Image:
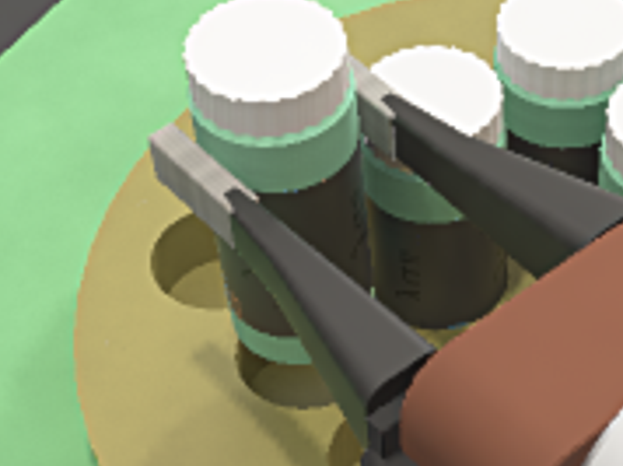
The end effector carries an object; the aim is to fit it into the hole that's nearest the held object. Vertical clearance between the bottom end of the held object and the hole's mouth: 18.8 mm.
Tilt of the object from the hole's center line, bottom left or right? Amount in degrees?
0°
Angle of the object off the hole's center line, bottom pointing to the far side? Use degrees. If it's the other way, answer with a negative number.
0
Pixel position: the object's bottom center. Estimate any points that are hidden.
(303,312)
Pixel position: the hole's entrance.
(308,351)
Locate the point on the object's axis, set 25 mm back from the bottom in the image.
(295,256)
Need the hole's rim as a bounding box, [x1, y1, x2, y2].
[235, 295, 381, 409]
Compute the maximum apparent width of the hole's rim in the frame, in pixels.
146 px
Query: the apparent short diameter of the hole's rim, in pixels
112 px
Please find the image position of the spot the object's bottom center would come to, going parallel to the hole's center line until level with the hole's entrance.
(309,351)
